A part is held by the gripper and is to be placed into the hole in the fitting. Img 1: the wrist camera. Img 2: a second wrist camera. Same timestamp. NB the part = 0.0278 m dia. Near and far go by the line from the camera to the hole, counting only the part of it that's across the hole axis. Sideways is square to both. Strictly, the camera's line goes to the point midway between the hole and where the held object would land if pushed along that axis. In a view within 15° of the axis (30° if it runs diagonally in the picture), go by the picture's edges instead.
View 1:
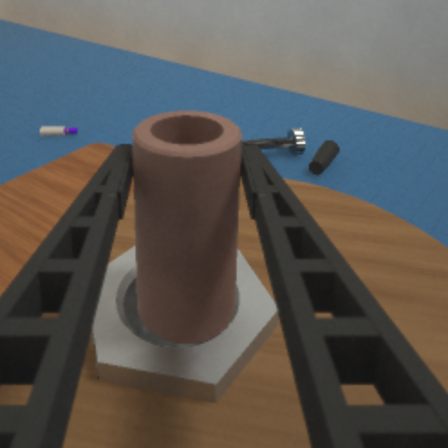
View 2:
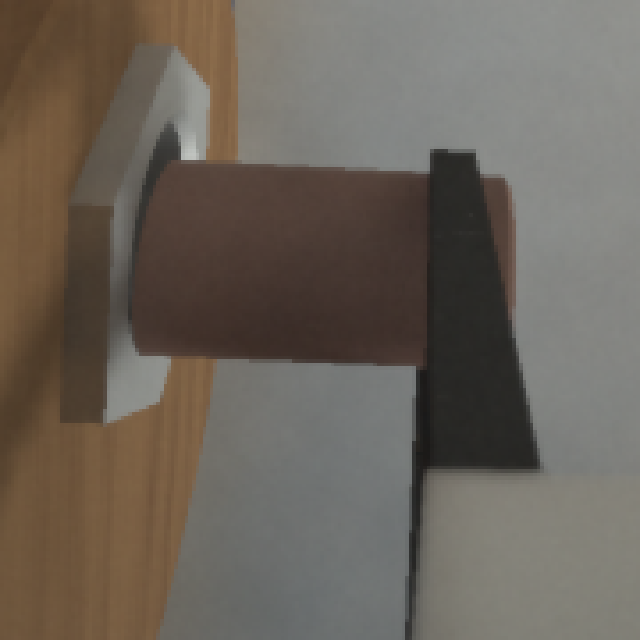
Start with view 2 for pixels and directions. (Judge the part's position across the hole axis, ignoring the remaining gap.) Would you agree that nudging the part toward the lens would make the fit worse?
Yes
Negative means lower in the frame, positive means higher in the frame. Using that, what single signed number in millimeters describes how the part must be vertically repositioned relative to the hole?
+4 mm
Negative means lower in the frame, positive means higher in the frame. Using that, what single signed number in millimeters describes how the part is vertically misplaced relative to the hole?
-4 mm
